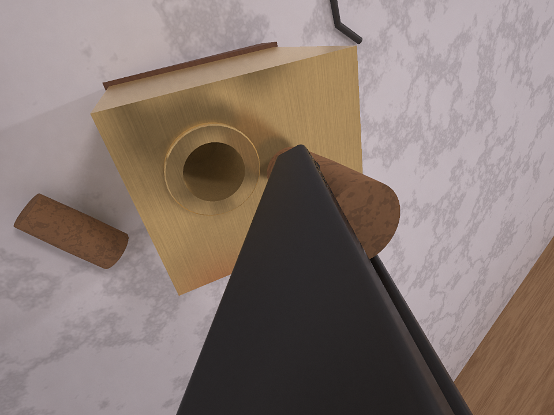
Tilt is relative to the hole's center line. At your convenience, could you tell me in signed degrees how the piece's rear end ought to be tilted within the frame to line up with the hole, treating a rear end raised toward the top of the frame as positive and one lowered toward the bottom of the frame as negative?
-3°
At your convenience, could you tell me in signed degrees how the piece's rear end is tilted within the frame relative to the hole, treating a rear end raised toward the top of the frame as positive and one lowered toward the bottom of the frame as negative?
+3°
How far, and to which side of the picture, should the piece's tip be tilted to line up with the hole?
3° to the left
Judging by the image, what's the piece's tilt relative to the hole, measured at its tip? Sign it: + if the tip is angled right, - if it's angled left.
3°
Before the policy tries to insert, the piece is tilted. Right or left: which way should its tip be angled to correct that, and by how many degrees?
Left, 3 degrees
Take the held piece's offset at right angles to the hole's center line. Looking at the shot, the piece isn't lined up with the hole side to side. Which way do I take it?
Left
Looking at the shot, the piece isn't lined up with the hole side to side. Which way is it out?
Right
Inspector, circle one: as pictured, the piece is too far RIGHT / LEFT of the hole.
Right
